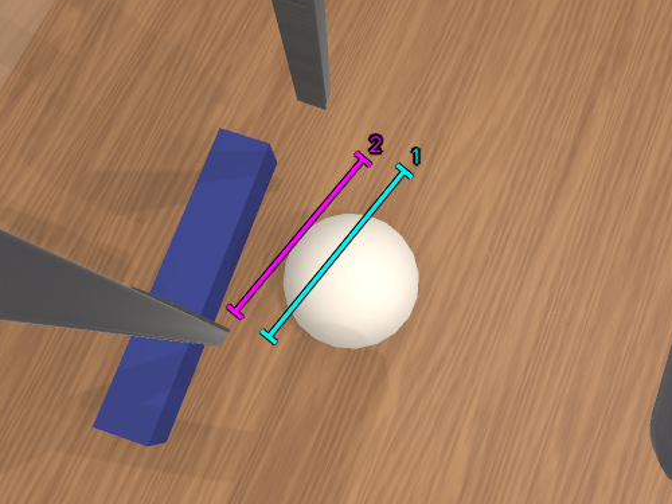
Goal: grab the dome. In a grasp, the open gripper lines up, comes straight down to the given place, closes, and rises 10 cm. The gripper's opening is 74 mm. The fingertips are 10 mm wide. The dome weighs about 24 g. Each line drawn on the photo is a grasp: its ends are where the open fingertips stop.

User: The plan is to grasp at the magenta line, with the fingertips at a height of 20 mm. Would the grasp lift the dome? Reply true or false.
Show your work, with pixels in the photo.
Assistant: Open fingertips: [234, 311] and [363, 159]
Way in: clear.
The fingers overlap it by 1 mm from their tips.
They only catch its edge, so the first finger pushes it aside.
Answer: false
